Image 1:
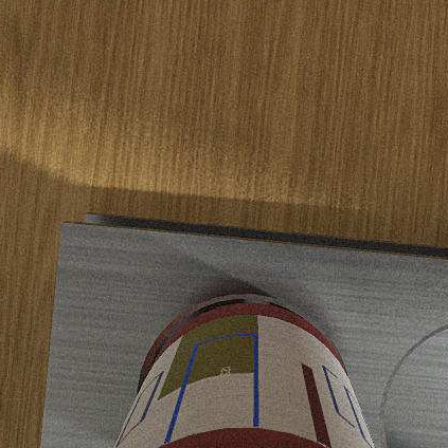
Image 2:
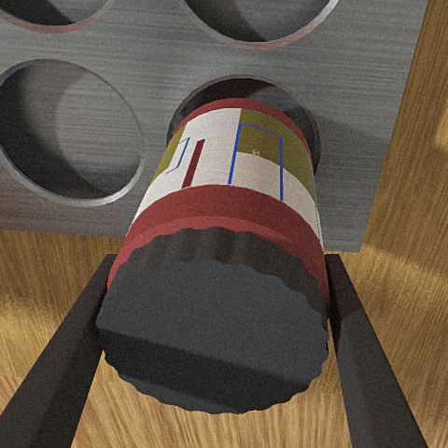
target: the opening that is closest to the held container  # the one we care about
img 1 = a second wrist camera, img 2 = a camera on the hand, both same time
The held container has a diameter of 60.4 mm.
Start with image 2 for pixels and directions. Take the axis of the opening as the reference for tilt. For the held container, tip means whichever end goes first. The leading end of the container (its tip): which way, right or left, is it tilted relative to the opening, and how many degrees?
Right, 2.1°

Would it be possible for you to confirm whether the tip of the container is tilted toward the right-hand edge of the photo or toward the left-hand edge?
It is tilted toward the right-hand edge.

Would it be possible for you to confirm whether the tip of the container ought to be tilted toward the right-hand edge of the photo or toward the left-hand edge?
It ought to be tilted toward the left-hand edge.

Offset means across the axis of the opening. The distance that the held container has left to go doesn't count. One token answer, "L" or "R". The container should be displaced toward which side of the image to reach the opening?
R

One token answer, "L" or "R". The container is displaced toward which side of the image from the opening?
L

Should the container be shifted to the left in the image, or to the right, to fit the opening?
It should be shifted to the right.

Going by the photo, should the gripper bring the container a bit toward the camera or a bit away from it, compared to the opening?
A bit toward the camera, 3.2 mm.

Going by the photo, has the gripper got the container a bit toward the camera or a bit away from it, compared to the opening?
A bit away from the camera, 3.2 mm.
